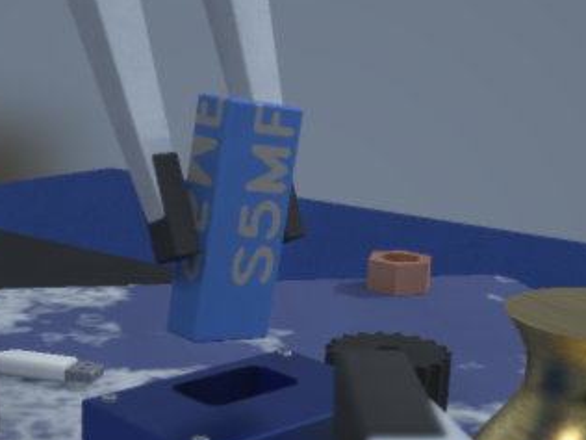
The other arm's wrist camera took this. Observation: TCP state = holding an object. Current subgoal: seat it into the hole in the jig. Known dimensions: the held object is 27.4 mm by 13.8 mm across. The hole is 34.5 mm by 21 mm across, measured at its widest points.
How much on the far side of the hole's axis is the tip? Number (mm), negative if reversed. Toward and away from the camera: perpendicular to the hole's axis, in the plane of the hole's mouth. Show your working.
Tip at [217, 334], hole at [235, 384]
Gap along the axis ≈ 14.9 mm
Pushed straight in, it lands at [215, 384]
Its miss has a component of 0.7 px to the near side
Scale that way ≈ 1.19 px/mm
Offset = 0.7 / 1.19 = 0.6 mm
Final answer: -0.6
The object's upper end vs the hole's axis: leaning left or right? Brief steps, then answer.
Tip at [217, 334]
50 mm back along its center line: [244, 154]
If it were straight, that would be at [220, 154]
The difference has a component of 23.4 px right
At about 3.75 px/mm, that's 23.4 / 3.75 = 6.2 mm
Its upper end leans asin(6.2 / 50) = 7° that way, so its tip points left
Final answer: right
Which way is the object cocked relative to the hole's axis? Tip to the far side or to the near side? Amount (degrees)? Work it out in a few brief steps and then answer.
If it were straight, the object would be seen about 73° from end-on
It's seen about 77° from end-on
Its upper end leans 77 - 73 = 4° to the far side, so its tip points to the near side
Final answer: near side, 4°
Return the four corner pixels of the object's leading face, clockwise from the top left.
[166, 330], [236, 326], [265, 338], [195, 342]
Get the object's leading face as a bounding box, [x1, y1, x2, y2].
[166, 326, 265, 342]
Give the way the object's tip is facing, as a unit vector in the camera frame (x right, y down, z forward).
[-0.15, 0.96, 0.23]
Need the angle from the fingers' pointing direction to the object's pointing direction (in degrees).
26°
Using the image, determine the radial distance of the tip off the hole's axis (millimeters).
5.7 mm
